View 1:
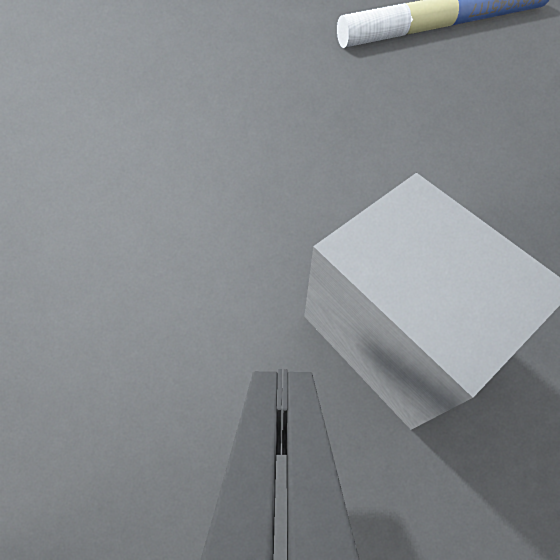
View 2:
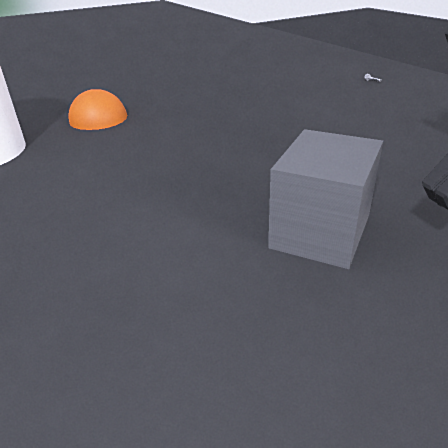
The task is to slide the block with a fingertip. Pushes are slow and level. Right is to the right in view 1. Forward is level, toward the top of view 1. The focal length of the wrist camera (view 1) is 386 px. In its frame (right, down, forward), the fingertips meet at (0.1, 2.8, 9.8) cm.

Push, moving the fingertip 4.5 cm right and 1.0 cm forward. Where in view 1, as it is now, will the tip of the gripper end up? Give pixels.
(453, 351)

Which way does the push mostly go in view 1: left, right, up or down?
right

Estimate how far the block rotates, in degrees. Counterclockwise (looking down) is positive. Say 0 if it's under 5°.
28

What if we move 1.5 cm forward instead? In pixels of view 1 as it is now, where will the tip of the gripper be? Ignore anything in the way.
(282, 335)

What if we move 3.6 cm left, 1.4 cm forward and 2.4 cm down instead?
(170, 365)

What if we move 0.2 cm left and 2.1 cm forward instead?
(273, 314)

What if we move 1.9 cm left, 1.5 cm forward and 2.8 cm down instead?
(225, 364)

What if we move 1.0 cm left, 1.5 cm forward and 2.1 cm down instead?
(251, 359)

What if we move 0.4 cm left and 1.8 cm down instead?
(269, 405)

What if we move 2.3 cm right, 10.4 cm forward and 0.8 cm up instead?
(343, 96)
